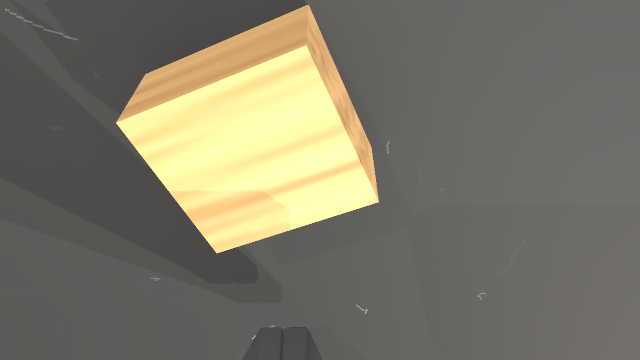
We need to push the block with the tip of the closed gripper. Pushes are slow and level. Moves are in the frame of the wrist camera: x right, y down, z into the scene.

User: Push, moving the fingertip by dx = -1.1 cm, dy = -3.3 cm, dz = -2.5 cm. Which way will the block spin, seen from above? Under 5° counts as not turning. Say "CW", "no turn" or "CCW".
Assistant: CW

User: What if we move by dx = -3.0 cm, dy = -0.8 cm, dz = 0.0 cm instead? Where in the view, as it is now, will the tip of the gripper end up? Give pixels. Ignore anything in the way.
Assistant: (153, 299)
